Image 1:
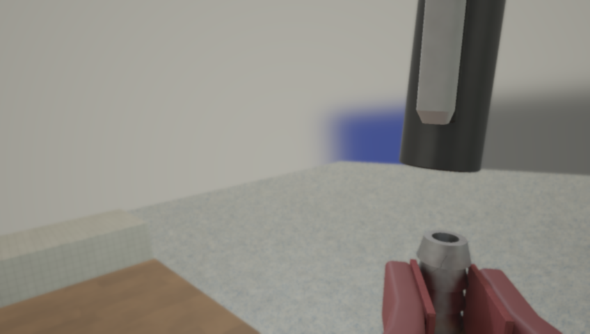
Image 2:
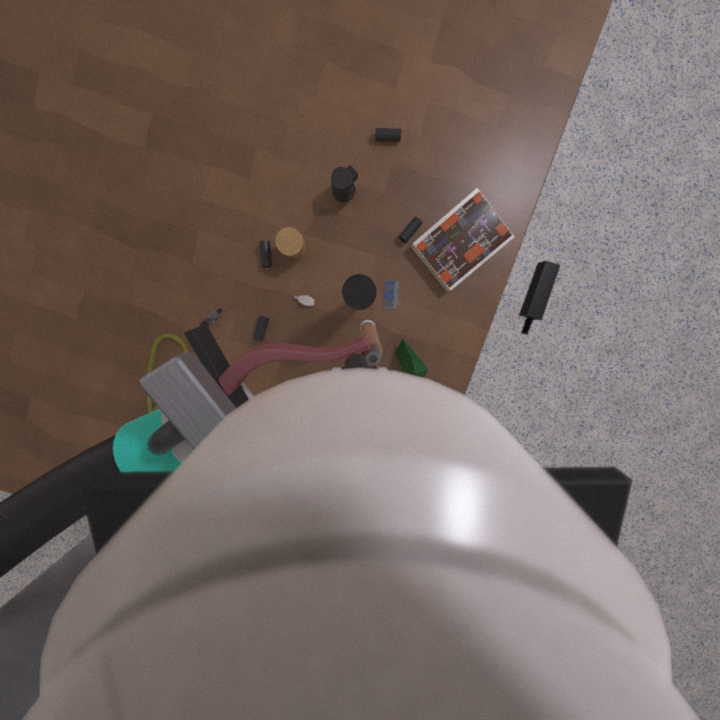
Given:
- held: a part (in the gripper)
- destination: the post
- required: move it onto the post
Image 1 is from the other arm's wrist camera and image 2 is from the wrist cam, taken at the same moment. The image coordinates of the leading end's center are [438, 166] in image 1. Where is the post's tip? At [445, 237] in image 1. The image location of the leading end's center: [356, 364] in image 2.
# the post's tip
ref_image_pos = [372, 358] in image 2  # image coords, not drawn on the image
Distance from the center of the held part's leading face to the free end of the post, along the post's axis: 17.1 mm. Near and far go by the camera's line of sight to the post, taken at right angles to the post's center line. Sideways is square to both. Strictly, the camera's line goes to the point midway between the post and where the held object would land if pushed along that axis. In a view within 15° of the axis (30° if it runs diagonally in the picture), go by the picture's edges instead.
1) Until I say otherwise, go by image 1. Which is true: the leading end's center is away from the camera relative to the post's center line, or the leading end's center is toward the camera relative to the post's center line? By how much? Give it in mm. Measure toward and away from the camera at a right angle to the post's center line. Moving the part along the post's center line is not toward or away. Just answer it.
toward, 10 mm
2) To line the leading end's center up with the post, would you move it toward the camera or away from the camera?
away
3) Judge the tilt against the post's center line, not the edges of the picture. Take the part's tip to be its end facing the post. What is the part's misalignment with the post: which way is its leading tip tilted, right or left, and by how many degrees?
Left, 2 degrees
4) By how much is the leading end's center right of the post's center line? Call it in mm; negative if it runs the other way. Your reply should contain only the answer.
-3
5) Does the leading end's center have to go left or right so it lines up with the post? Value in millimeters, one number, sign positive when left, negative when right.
-3
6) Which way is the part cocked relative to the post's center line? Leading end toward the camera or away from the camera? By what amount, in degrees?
toward, 5°
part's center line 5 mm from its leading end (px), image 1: [441, 139]
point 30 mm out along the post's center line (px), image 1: [460, 94]
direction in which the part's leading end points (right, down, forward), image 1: [-0.08, 0.99, 0.15]
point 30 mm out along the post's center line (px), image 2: [375, 372]
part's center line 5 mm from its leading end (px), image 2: [357, 367]
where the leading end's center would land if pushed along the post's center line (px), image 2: [356, 357]
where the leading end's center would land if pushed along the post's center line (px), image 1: [429, 253]
